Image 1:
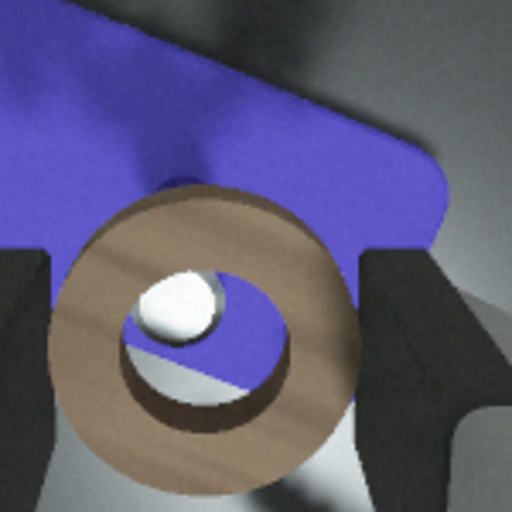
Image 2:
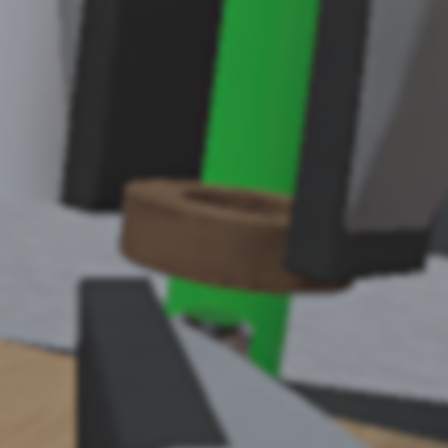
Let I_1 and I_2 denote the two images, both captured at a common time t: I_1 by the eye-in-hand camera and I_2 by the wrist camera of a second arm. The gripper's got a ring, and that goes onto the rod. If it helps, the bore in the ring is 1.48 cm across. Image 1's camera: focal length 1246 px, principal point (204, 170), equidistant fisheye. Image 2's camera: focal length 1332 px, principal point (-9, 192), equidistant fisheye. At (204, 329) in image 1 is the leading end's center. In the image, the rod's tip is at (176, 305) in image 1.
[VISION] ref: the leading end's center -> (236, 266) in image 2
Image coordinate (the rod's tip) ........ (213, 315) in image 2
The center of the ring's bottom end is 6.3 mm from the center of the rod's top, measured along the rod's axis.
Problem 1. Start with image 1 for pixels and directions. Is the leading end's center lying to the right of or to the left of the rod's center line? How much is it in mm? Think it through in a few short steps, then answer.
Leading end at (204, 329), rod at (176, 305)
Gap along the axis ≈ 6.3 mm
Pushed straight on, it lands at (204, 309)
Its miss has a component of 28.1 px right
Scale that way ≈ 10.4 px/mm
Offset = 28.1 / 10.4 = 2.7 mm
Final answer: Right, 2.7 mm
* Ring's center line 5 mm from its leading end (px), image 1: (204, 346)
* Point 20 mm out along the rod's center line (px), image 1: (171, 373)
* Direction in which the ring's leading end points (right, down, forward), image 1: [0.00, -0.17, 0.99]
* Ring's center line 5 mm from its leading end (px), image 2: (242, 222)
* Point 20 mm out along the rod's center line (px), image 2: (237, 141)
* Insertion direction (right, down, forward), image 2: [-0.11, 0.98, 0.15]
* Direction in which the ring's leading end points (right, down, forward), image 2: [-0.11, 0.98, 0.15]
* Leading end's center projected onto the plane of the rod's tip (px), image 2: (228, 321)
